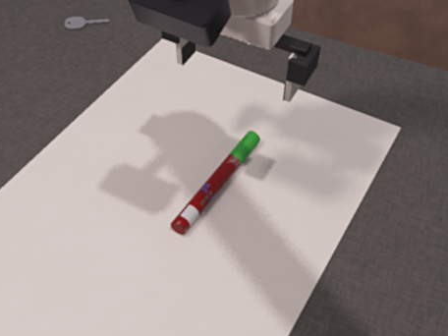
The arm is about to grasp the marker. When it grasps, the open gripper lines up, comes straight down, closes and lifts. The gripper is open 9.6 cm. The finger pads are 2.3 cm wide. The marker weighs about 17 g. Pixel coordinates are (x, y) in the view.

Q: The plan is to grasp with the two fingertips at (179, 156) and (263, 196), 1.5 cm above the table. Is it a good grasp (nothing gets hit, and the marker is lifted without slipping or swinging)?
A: No
